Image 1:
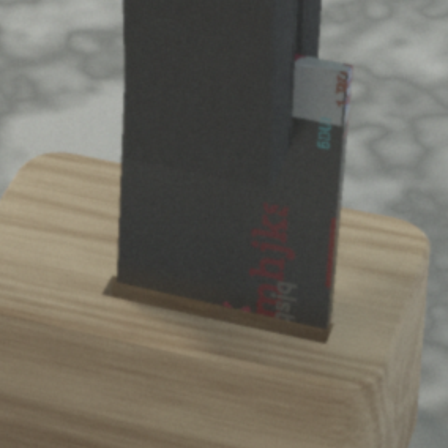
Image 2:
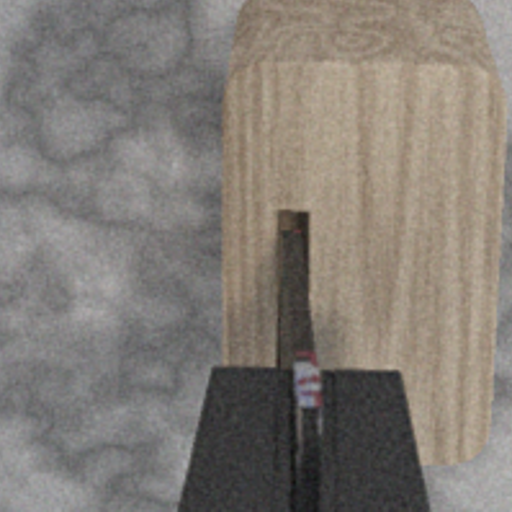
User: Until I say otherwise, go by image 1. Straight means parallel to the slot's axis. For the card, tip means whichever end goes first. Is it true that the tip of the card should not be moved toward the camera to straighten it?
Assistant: Yes
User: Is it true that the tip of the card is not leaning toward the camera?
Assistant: No
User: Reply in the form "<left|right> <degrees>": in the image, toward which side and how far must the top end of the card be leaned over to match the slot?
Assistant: left 1.8
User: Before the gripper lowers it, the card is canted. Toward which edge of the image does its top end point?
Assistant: Right
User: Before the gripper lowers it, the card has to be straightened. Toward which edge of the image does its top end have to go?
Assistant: Left
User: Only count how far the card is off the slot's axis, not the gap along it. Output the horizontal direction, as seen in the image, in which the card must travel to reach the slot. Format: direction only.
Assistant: left
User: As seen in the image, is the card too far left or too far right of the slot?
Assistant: Too far right
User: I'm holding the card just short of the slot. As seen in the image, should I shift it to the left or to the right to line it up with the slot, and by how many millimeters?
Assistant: To the left, 1 mm
